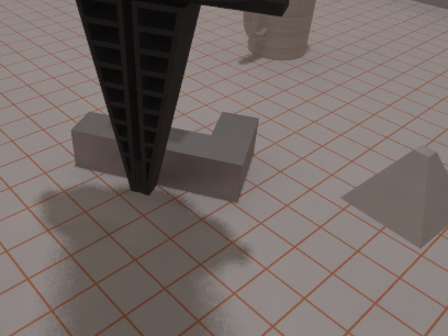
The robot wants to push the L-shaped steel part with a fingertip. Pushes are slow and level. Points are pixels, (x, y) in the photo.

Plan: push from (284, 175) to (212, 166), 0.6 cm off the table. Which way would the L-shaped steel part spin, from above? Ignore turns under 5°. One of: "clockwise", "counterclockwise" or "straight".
straight
